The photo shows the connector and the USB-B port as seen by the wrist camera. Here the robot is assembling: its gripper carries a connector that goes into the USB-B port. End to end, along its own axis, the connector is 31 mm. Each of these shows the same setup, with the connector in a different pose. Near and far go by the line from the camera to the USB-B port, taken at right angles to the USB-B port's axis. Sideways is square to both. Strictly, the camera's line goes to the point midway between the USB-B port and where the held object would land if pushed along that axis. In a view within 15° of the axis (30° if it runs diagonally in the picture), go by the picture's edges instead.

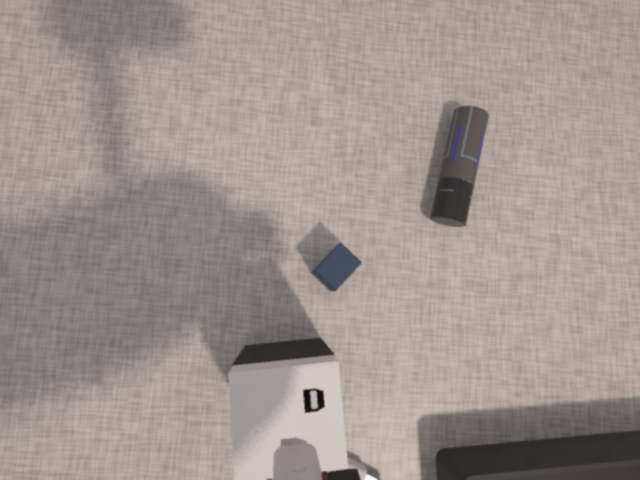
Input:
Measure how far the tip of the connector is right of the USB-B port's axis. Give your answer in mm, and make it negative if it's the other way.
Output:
-9

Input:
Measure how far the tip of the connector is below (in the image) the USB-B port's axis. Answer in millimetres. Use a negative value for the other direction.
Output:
4

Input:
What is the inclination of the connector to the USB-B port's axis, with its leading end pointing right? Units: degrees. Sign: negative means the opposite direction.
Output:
-0.3

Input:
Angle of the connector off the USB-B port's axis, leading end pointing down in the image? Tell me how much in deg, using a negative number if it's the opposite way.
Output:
0.6

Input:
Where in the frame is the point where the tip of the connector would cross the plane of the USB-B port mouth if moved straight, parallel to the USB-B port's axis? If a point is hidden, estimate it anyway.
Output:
(291, 410)

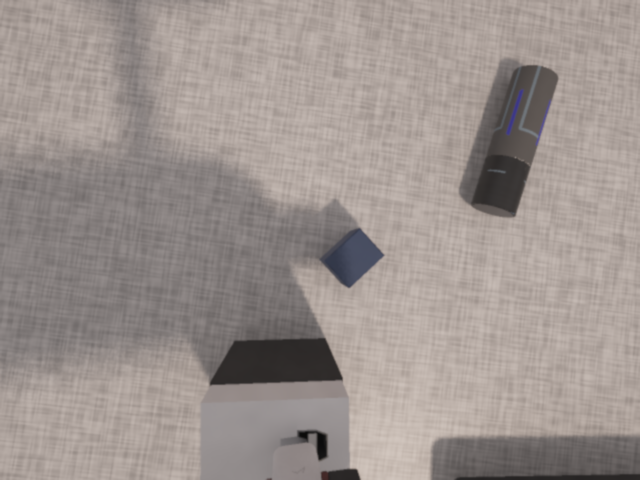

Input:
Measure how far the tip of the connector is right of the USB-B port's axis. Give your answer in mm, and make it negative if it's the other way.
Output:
-5

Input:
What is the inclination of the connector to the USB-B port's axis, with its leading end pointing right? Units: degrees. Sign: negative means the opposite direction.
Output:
-1.0

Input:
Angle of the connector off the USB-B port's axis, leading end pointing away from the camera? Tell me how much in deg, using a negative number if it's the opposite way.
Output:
5.0

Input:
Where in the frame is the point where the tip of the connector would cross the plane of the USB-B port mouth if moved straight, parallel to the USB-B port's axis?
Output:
(294, 448)

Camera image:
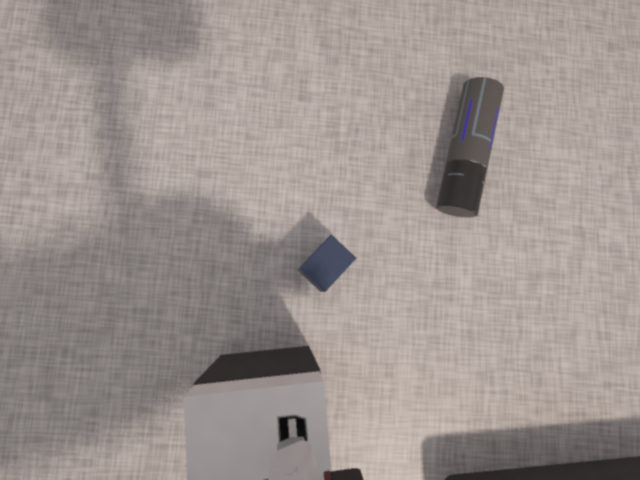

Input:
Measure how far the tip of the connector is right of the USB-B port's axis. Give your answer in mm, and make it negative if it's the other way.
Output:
0

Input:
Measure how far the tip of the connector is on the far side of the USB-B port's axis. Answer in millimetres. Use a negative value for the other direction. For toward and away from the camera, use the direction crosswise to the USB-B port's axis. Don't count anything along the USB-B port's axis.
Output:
3

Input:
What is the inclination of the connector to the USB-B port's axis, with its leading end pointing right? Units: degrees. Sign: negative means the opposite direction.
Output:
0.0

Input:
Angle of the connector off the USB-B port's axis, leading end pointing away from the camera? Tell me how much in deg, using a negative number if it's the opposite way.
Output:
0.0

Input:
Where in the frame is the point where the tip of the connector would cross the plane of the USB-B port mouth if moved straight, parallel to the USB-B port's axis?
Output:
(293, 440)

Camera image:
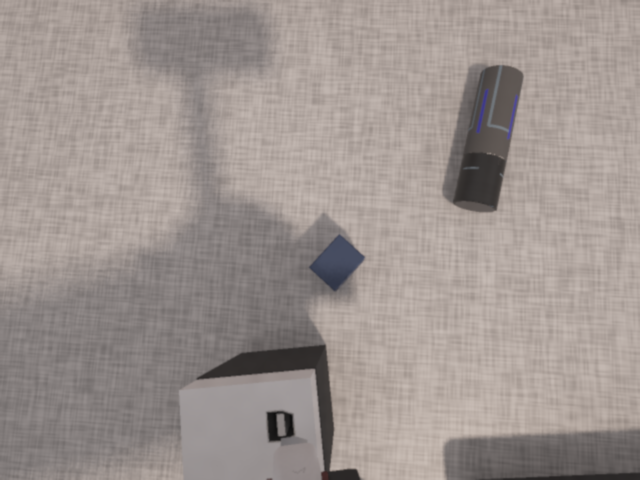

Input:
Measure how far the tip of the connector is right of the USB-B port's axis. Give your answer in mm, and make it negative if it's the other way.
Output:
7

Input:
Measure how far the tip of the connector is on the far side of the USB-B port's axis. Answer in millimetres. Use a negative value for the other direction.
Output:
0

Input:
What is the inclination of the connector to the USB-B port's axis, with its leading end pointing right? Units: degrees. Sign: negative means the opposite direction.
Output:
-8.0

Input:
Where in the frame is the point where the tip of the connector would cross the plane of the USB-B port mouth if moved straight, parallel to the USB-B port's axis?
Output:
(300, 436)
